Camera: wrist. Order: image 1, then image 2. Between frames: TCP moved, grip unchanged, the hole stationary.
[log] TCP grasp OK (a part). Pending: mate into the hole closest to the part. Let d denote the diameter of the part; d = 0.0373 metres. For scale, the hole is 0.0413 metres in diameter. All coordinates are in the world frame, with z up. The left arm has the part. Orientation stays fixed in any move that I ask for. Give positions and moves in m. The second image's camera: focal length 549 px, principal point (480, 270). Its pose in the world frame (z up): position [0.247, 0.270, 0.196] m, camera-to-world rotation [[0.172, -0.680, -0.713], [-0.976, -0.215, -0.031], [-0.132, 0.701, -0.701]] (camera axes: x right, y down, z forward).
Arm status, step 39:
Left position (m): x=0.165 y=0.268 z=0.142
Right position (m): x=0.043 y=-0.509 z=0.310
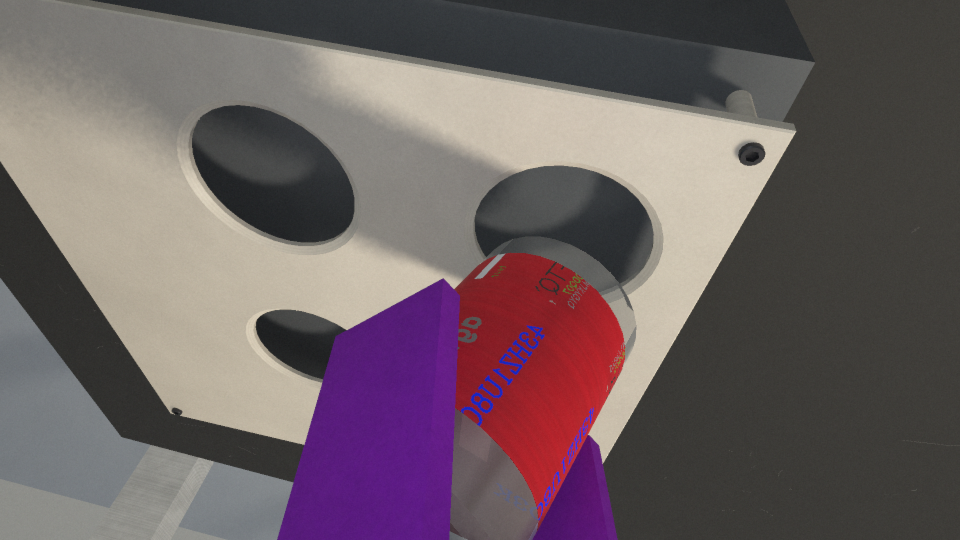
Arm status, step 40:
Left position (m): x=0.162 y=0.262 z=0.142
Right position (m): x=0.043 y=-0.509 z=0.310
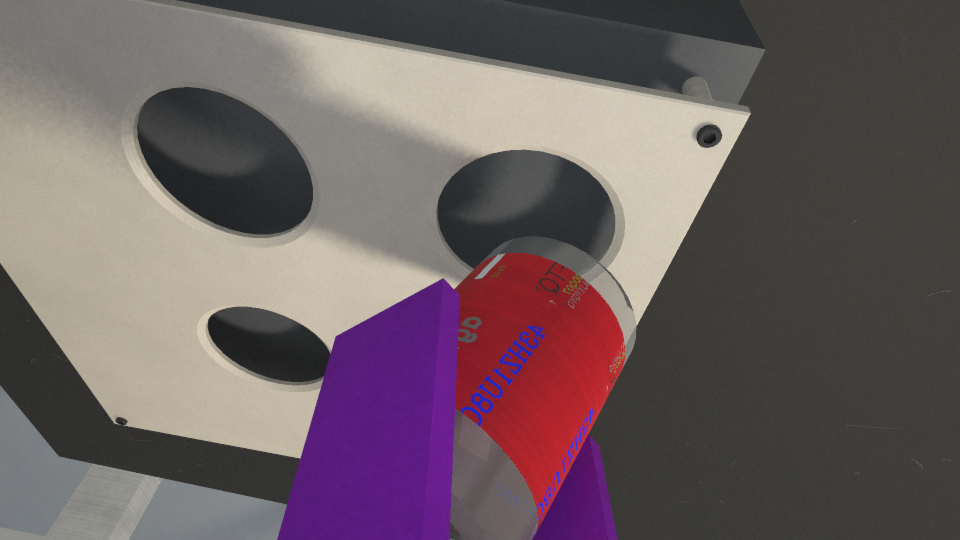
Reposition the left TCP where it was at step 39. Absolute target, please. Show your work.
Now at x=0.162 y=0.262 z=0.142
Move by x=0.003 y=0.006 z=0.000
x: 0.162 + 0.003 = 0.165
y: 0.262 + 0.006 = 0.268
z: 0.142 + 0.000 = 0.142
So: x=0.165 y=0.268 z=0.142
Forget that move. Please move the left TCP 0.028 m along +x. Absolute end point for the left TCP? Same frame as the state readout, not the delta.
x=0.190 y=0.262 z=0.142
